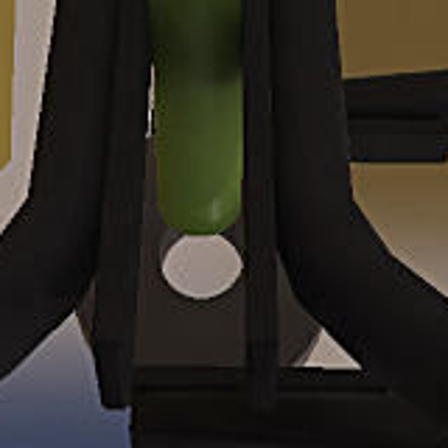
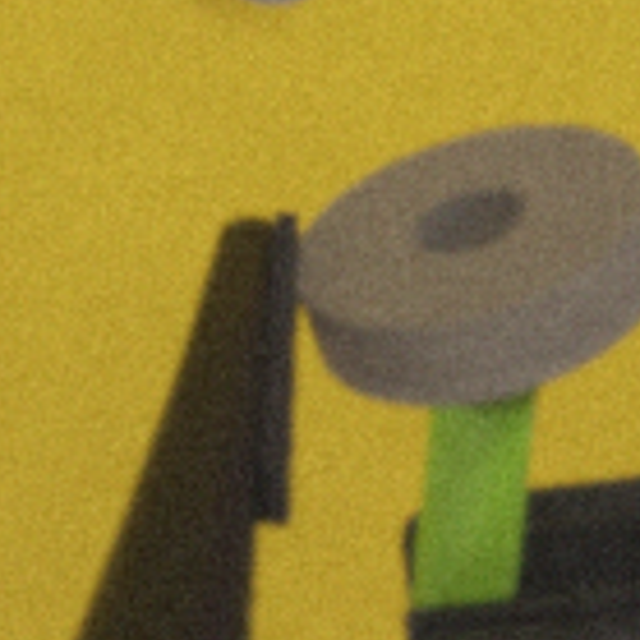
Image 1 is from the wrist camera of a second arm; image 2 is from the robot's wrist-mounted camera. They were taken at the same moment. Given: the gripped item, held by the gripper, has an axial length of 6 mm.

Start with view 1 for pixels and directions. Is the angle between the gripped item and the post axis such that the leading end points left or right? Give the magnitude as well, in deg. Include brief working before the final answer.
Leading end at [201, 252]
10 mm back along its center line: [203, 289]
If it were straight, that would be at [203, 330]
The difference has a component of 0.8 px right
At about 11.7 px/mm, that's 0.8 / 11.7 = 0.1 mm
Its back end leans asin(0.1 / 10) = 1° that way, so its leading end points left
Answer: left, 1°

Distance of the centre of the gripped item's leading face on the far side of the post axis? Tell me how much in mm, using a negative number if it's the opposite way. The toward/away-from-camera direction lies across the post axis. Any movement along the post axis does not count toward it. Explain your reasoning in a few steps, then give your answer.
View 1: leading end at [201, 252], post at [199, 201]
View 2: leading end at [494, 299], post at [485, 382]
Let g be the gap along the axis, d the offset away from view 1's camera, and s the offset to the right in view 1
s ≈ 0.1 mm
In view 1 it looks 3.8 mm out along the axis: 0.63 g - 0.77 d = 3.8
In view 2 it looks 0.1 mm across the axis (right is positive): -1.0 d + 0.07 s = 0.1
Solving: g = 5.9 mm, d = -0.1 mm
Answer: -0.1

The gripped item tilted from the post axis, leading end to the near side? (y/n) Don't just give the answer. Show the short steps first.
Leading end at [201, 252]
10 mm back along its center line: [203, 289]
If it were straight, that would be at [203, 330]
The difference has a component of 36.6 px to the far side
At about 10.63 px/mm, that's 36.6 / 10.63 = 3.4 mm
Its back end leans asin(3.4 / 10) = 20° that way, so its leading end points to the near side
Answer: yes
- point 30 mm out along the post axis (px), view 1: [203, 426]
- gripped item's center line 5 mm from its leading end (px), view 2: [471, 229]
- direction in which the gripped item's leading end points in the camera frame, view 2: [0.29, 0.91, 0.29]
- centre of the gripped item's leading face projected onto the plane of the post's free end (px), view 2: [486, 383]
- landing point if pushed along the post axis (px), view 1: [200, 202]
